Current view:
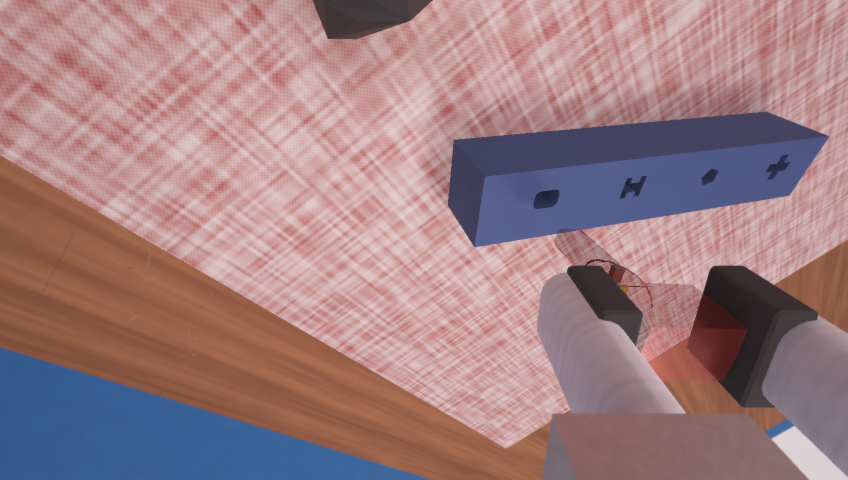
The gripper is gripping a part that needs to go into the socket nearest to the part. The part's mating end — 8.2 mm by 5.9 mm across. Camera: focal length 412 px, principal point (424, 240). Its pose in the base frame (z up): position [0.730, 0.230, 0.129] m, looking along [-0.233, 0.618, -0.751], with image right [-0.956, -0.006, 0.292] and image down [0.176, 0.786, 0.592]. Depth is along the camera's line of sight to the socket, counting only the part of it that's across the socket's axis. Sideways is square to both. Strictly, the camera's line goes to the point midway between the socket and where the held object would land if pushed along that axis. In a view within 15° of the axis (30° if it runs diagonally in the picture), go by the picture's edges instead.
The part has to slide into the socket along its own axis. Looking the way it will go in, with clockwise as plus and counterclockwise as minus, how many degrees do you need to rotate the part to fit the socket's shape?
-7°
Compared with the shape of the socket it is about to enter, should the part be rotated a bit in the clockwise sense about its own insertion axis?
No
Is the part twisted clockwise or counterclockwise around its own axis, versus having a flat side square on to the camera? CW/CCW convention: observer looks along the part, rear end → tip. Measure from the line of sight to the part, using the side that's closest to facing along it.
counterclockwise
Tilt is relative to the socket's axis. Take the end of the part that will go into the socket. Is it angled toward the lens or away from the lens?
Away from the lens
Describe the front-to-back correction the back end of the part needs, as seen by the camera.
Leaning away from the camera
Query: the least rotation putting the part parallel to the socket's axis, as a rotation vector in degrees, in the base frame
[-12, -9, 0]
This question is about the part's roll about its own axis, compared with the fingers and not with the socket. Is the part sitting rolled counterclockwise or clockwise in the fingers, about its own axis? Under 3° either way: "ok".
clockwise
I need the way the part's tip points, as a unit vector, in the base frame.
[-0.16, 0.21, -0.96]
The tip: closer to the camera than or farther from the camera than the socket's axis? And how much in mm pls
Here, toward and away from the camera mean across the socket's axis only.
3.1 mm farther
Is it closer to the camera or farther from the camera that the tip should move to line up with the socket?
closer
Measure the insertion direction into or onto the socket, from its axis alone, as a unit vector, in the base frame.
[0.00, 0.00, -1.00]
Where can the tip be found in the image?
(568, 237)
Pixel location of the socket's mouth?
(546, 199)
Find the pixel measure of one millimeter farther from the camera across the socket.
2.3
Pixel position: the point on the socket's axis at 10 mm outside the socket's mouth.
(564, 217)
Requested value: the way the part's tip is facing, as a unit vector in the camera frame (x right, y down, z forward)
[-0.13, -0.43, 0.89]
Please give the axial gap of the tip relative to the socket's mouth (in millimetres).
14.0
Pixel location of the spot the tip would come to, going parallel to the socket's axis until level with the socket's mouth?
(543, 211)
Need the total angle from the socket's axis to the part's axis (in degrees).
16
